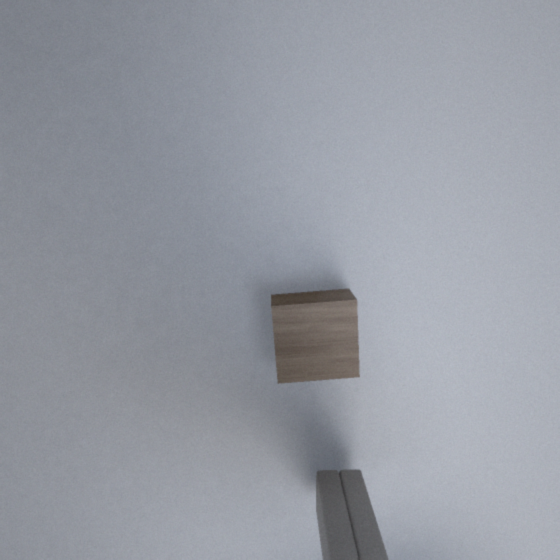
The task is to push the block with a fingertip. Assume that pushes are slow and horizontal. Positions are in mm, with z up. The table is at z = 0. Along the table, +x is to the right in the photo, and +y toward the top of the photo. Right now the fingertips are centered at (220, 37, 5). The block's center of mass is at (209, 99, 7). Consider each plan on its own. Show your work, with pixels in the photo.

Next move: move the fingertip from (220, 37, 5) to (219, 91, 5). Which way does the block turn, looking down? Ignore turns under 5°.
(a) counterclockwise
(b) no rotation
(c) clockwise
Center of mass: (314, 334)
Path: (337, 487) to (340, 353)
Looking along the push, its line passes 10 mm right of the center of mass.
Pushing on the right turns it counterclockwise.
Answer: a

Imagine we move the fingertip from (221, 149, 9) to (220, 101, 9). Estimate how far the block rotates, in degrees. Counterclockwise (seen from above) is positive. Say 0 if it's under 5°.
Center of mass: (314, 334)
Path: (355, 181) to (347, 330)
Looking along the push, its line passes 11 mm left of the center of mass.
Pushing on the left turns it clockwise.
Answer: -35
